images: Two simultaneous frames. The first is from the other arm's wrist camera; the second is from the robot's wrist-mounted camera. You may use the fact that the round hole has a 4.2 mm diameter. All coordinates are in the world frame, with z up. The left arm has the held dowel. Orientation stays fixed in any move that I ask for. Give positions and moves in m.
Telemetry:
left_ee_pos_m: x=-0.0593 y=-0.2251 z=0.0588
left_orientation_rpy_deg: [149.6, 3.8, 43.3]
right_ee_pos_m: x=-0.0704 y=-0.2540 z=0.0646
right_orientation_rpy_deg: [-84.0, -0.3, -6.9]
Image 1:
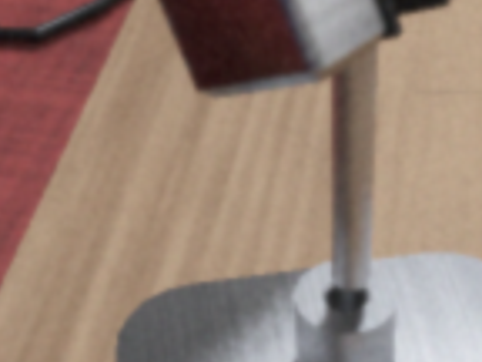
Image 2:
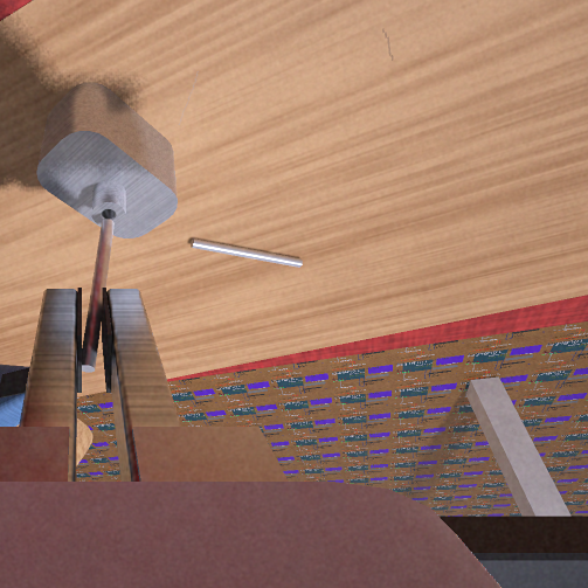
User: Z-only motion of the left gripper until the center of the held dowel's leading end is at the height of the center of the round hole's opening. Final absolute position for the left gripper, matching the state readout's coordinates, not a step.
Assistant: x=-0.0593 y=-0.2251 z=0.0556
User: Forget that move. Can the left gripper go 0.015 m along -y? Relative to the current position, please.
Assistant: x=0.0000 y=-0.0150 z=0.0000
